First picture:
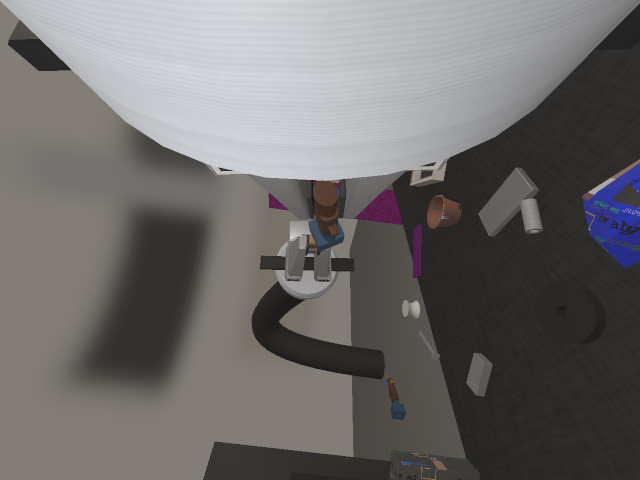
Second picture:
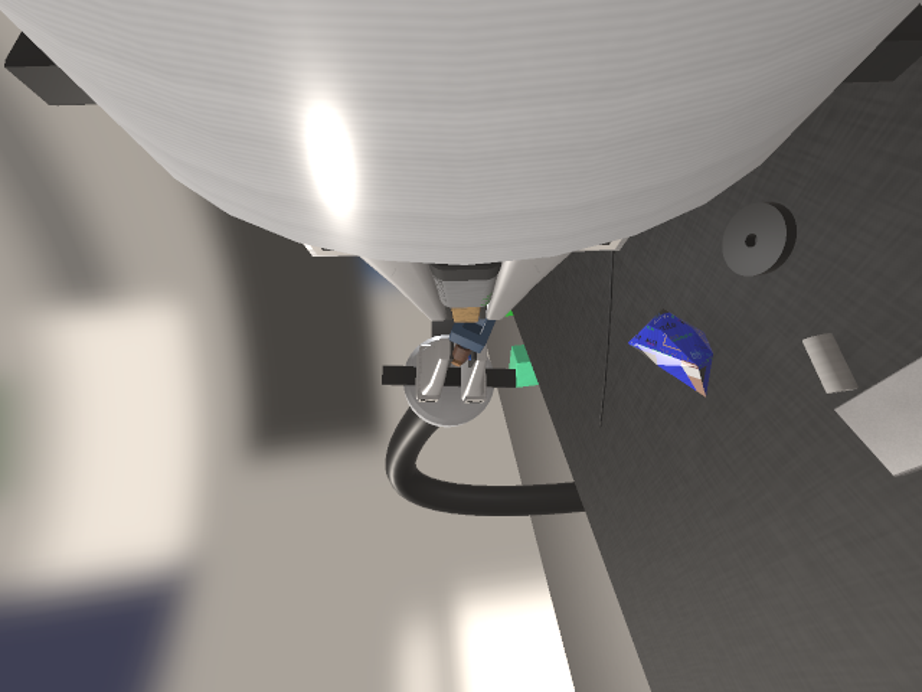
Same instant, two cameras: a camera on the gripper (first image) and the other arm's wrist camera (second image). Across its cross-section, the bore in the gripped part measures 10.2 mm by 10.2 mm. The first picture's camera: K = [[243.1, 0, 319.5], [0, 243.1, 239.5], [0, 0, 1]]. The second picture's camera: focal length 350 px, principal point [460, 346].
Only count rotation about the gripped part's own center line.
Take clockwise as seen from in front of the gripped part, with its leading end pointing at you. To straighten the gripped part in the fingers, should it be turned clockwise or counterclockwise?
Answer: counterclockwise
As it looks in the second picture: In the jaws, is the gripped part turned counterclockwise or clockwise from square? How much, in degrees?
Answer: clockwise, 23°
